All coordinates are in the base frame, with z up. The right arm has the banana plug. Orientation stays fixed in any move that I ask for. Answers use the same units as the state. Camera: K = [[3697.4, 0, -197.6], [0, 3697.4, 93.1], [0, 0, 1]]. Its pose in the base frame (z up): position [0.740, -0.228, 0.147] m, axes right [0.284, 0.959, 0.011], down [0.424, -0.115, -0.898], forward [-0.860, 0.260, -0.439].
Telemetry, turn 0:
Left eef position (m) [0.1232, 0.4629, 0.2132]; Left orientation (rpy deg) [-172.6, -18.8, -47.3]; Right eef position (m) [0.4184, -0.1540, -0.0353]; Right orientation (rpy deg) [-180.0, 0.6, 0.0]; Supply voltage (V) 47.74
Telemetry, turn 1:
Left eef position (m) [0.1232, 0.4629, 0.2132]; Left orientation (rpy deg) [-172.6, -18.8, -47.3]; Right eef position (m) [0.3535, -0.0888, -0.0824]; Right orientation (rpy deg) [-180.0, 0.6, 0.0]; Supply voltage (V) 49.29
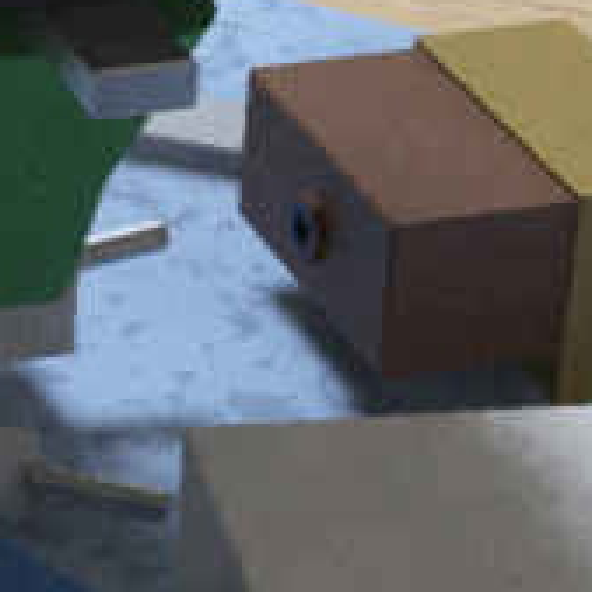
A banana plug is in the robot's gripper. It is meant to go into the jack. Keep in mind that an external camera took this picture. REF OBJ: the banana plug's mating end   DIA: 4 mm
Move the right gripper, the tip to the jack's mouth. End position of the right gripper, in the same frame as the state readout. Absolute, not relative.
[0.3579, -0.0719, -0.0817]
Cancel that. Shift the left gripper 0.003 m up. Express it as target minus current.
[0.0000, 0.0000, 0.0030]
